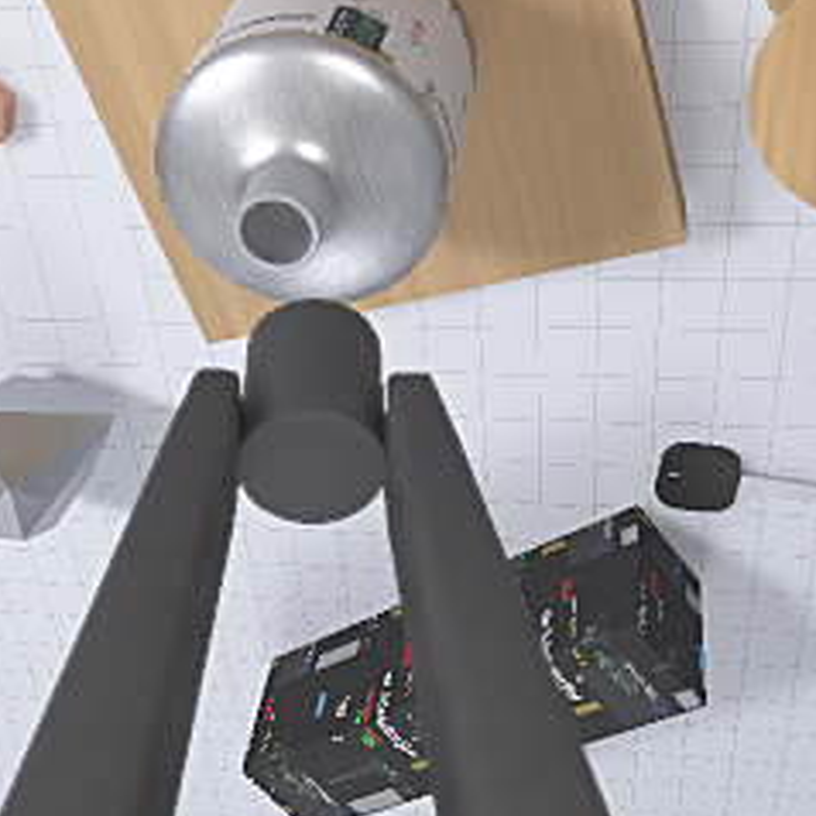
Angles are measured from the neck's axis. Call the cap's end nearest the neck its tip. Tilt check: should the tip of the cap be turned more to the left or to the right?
right
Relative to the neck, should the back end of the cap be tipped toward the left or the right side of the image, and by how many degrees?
Toward the left side, 10 degrees
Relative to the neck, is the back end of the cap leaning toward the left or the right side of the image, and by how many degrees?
Toward the right side, 10 degrees
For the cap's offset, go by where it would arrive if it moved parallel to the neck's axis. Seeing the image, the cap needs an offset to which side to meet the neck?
The left
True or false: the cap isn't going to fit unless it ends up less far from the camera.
False
